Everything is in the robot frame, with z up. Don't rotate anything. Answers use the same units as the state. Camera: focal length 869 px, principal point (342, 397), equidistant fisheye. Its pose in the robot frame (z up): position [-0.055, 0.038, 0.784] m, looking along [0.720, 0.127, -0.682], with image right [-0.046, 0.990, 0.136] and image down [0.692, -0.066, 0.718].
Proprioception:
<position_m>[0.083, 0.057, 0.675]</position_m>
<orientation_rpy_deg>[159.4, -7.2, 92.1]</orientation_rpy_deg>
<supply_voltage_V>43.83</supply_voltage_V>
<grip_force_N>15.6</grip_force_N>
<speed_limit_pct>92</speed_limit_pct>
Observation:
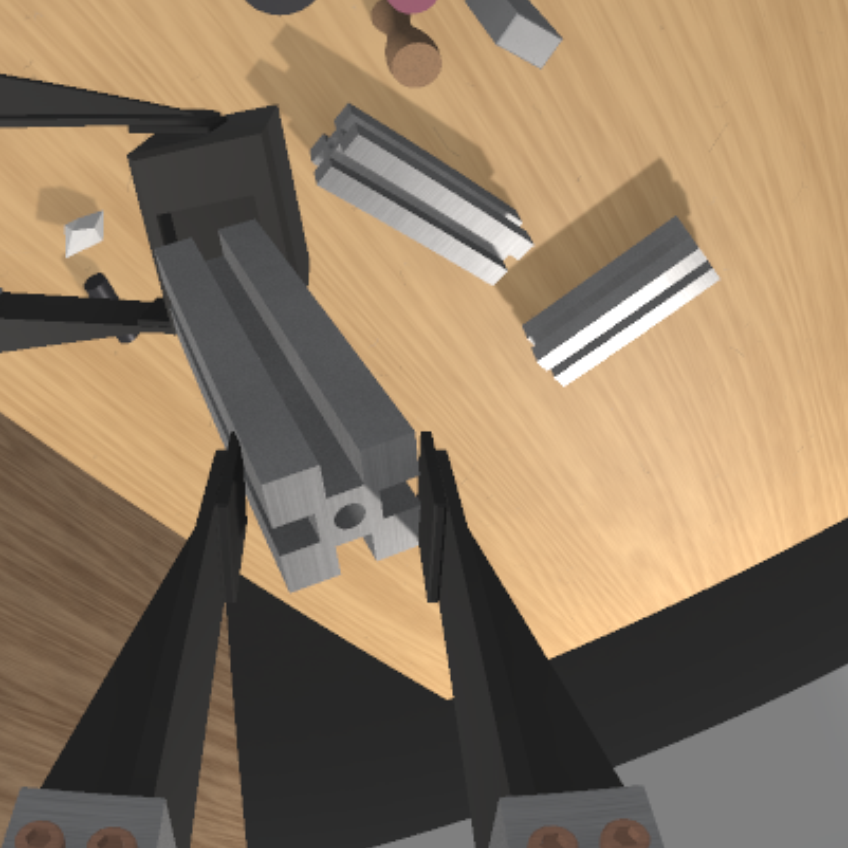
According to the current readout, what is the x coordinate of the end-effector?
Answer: 0.083 m
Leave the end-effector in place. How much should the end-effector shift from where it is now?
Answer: [0.000, 0.000, 0.000]
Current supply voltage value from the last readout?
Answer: 43.83 V
